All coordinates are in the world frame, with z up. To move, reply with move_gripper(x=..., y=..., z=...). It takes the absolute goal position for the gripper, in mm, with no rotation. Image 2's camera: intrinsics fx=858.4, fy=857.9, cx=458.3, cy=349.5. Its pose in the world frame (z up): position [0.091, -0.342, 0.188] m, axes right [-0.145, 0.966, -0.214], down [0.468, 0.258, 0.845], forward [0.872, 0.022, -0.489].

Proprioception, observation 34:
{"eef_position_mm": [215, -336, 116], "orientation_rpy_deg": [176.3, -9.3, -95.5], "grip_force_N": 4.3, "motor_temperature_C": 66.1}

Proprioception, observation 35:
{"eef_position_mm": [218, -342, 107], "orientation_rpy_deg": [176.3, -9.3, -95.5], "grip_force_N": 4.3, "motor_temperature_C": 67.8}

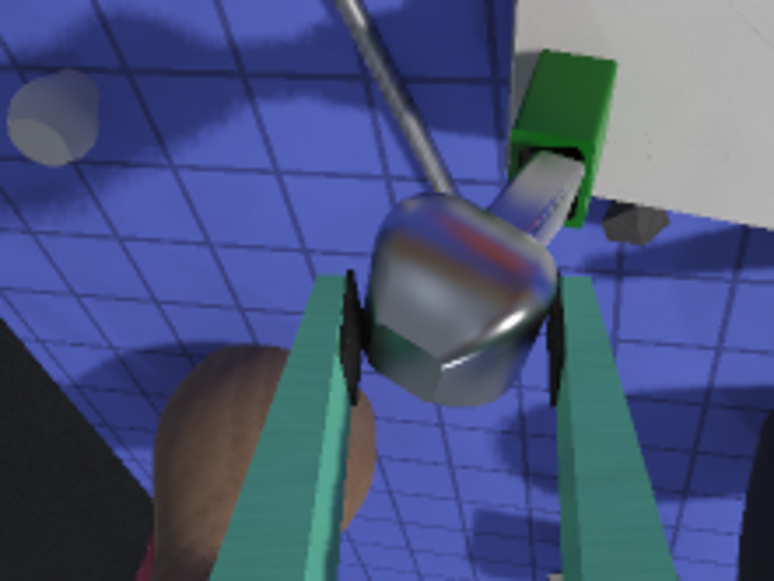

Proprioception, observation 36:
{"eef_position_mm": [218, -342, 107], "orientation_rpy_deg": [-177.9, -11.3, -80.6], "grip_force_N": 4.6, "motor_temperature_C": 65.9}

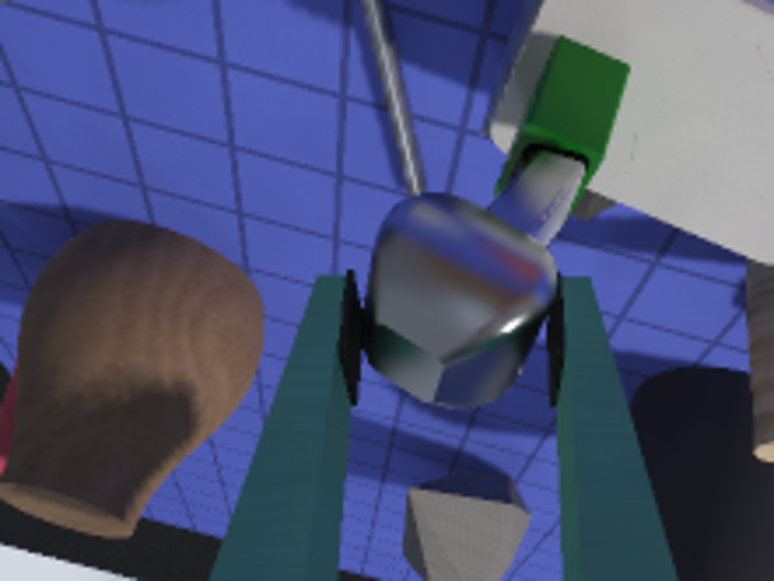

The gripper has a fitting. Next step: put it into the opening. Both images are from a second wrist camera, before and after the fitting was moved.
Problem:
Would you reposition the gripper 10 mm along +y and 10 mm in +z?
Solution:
move_gripper(x=218, y=-332, z=117)
